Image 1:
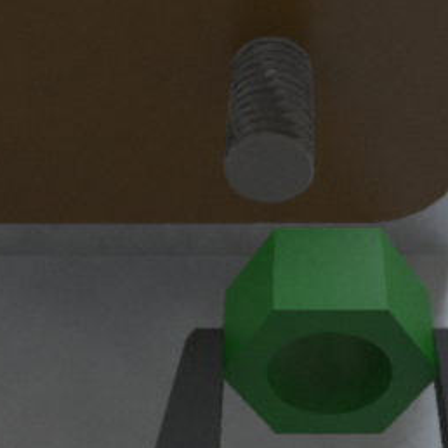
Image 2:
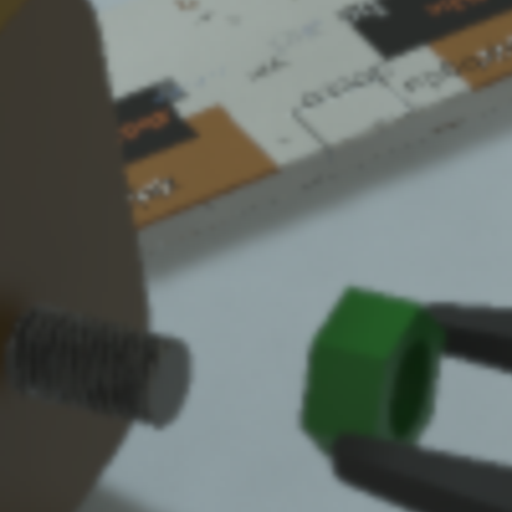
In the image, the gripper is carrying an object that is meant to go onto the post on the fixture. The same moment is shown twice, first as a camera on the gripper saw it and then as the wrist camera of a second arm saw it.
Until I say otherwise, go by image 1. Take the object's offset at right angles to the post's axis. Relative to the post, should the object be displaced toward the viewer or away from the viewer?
Away from the viewer
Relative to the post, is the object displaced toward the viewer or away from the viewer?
Toward the viewer
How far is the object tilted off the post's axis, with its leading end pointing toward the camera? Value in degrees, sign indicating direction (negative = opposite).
0.0
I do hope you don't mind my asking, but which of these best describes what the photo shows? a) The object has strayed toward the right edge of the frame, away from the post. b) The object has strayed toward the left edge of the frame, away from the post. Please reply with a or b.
a
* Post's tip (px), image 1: (269, 171)
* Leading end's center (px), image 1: (326, 288)
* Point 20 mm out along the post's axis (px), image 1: (265, 339)
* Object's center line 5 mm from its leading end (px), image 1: (328, 337)
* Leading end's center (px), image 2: (334, 371)
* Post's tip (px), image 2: (172, 384)
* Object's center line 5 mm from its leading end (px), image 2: (379, 381)
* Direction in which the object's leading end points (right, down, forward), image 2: [-0.93, -0.23, 0.27]
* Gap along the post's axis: 16.2 mm
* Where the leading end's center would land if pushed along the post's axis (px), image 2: (193, 337)
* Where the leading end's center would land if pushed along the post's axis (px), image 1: (321, 158)
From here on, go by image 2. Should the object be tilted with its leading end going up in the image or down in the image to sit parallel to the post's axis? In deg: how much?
0.0°
